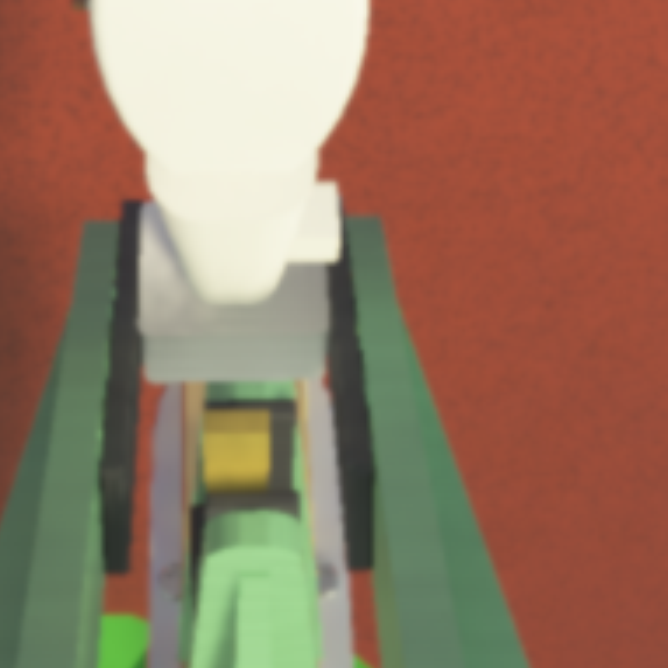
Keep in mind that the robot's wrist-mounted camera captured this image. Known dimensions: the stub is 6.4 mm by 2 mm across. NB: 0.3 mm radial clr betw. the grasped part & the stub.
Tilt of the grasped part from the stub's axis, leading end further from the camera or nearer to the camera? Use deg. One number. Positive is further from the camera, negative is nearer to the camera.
0
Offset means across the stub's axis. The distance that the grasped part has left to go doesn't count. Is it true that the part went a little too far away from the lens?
Yes
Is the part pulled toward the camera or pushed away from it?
pushed
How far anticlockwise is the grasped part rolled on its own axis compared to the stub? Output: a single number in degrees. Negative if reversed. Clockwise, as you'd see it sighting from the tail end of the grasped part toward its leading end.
0
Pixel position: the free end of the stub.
(235, 422)
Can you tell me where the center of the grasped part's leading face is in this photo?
(233, 315)
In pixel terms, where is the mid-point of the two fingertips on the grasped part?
(232, 240)
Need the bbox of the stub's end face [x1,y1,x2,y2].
[202, 410, 269, 434]
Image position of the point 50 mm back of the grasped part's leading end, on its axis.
(228, 17)
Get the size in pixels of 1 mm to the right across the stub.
10.4
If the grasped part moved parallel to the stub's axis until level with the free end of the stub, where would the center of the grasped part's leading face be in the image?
(235, 395)
